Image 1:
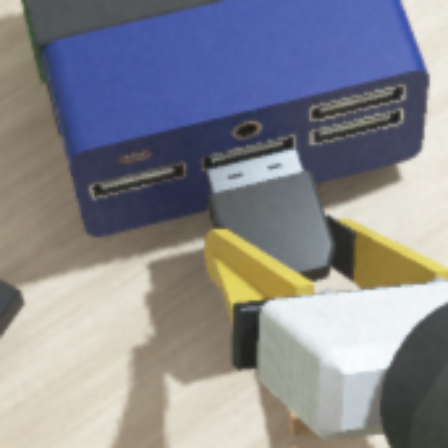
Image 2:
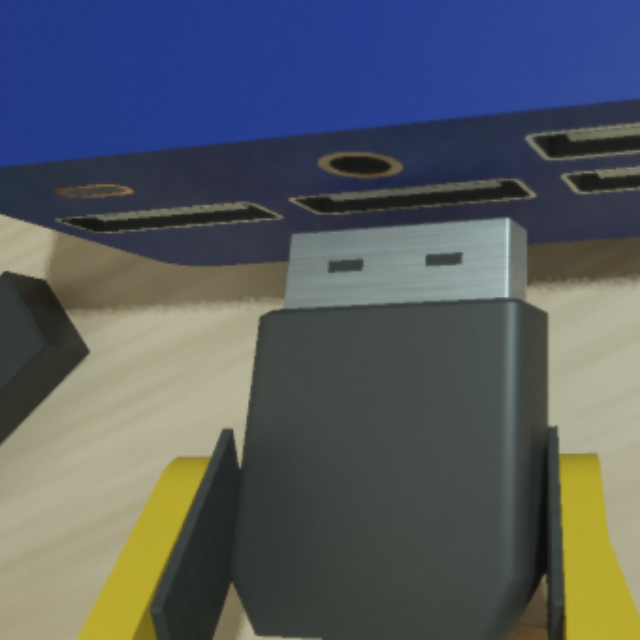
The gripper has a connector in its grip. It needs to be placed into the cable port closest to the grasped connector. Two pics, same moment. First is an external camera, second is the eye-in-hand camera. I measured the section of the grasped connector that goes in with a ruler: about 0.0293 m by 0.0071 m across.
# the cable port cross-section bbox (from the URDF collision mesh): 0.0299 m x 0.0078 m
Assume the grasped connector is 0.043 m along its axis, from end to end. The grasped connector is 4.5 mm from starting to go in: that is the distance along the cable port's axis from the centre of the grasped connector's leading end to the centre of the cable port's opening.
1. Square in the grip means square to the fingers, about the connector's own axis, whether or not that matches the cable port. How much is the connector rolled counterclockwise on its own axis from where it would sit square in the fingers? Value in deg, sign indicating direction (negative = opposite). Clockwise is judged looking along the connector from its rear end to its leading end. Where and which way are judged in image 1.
18
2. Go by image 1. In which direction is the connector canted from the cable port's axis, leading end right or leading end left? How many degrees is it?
0°
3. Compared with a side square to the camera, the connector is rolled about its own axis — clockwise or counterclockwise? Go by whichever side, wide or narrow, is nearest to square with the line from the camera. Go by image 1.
clockwise
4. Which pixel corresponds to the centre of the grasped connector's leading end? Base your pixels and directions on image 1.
(251, 164)
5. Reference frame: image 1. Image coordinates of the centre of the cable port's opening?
(248, 153)
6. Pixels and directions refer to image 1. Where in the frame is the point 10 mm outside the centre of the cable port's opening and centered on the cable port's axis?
(256, 179)
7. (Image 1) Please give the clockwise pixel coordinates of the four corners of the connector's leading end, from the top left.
(206, 170), (295, 148), (295, 159), (208, 181)
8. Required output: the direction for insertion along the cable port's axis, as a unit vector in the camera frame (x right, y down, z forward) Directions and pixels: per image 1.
[-0.27, -0.85, 0.45]
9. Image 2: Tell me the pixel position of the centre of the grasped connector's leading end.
(408, 231)
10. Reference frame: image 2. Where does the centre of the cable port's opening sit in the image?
(412, 197)
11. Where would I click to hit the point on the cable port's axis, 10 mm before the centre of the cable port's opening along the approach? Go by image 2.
(407, 275)
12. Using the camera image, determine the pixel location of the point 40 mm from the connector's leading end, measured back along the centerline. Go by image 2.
(385, 596)
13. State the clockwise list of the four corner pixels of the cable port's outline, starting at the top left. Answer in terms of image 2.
(292, 198), (513, 179), (532, 196), (322, 213)
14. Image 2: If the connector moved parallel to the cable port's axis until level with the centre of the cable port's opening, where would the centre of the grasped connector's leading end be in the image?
(411, 197)
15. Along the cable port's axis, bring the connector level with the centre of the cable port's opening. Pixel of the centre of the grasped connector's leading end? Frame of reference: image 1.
(248, 153)
